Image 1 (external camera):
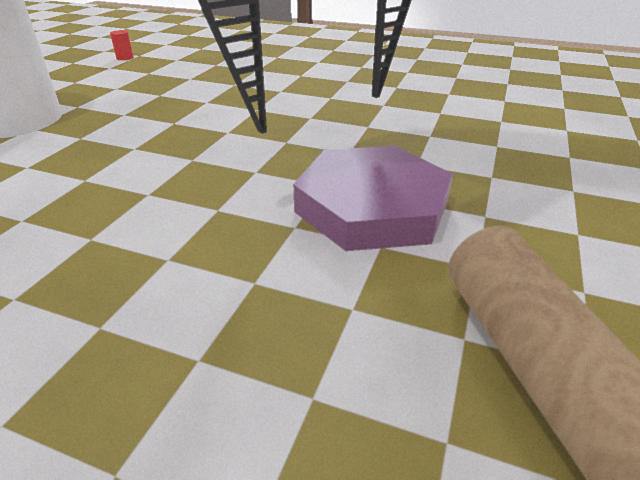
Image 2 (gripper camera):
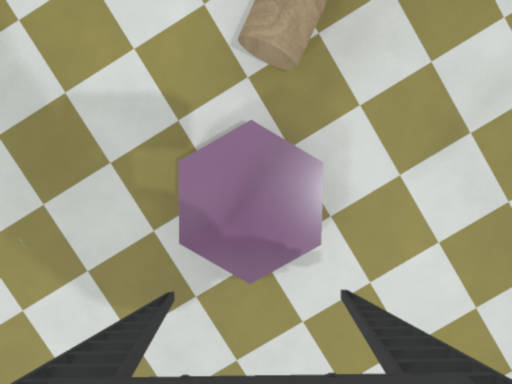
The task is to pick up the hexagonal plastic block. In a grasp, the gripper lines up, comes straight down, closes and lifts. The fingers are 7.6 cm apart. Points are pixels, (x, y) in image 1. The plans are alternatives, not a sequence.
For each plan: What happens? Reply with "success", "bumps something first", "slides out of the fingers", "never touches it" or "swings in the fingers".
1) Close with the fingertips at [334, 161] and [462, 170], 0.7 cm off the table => slides out of the fingers
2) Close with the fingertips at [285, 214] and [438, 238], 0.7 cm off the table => slides out of the fingers
